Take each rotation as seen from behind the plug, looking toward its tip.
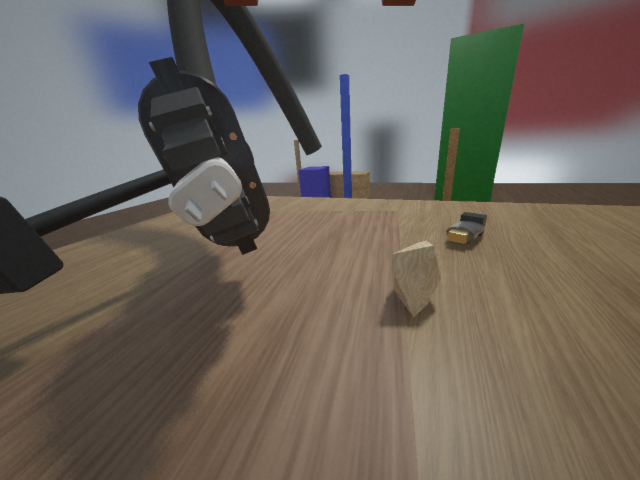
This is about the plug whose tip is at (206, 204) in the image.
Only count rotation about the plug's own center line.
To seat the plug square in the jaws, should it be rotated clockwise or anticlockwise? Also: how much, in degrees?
19° anticlockwise
